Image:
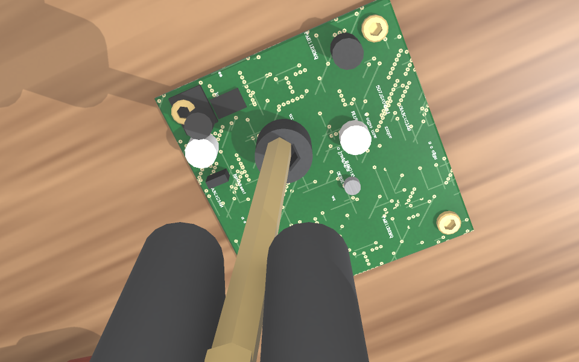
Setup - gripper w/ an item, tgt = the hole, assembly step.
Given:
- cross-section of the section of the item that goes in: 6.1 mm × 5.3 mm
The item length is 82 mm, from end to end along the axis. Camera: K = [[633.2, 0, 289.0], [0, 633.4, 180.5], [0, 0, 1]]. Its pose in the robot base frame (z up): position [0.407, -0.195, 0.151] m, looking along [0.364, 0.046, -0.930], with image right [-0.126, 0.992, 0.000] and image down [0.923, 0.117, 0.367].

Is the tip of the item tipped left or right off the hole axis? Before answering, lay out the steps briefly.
Tip at (279, 149)
50 mm back along its center line: (255, 258)
If it were straight, that would be at (275, 250)
The difference has a component of 19.3 px left
At about 6.29 px/mm, that's 19.3 / 6.29 = 3.1 mm
Its tail end leans asin(3.1 / 50) = 4° that way, so its tip points right
Final answer: right

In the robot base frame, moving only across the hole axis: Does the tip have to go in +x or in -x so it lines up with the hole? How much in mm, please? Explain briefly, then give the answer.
Move right ≈ 1.0 mm, along [-0.09, 1.00, 0.00]
Move away from the camera ≈ 2.3 mm, along [1.00, 0.09, 0.00]
x: 1.0 × -0.09 + 2.3 × 1.0 = 2.2 mm
Final answer: +x, 2.2 mm

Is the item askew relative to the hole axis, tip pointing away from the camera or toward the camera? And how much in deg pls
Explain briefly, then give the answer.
If it were straight, the item would be seen about 19° from end-on
It's seen about 21° from end-on
Its tail end leans 21 - 19 = 2° away from the camera, so its tip points toward the camera
Final answer: toward, 2°

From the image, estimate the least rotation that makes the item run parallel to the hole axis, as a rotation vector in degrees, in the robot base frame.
[-3, -2, 0]

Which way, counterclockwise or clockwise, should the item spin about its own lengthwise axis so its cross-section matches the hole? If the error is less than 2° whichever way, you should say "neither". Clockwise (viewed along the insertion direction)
counterclockwise

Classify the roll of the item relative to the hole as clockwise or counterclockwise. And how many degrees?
clockwise, 24°

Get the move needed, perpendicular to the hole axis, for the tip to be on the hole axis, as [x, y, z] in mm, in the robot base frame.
[2.2, 1.2, 0.0]

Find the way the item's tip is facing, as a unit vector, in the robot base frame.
[-0.04, 0.06, -1.00]

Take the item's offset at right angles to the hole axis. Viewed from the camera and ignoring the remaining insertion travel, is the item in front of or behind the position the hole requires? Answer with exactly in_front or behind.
in_front
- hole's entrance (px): (283, 156)
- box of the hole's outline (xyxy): [270, 144, 297, 168]
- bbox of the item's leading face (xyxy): [268, 137, 291, 160]
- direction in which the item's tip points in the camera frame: [0.06, -0.39, 0.92]
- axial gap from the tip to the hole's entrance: 1.3 mm
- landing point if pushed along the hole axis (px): (279, 147)
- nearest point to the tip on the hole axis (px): (283, 158)
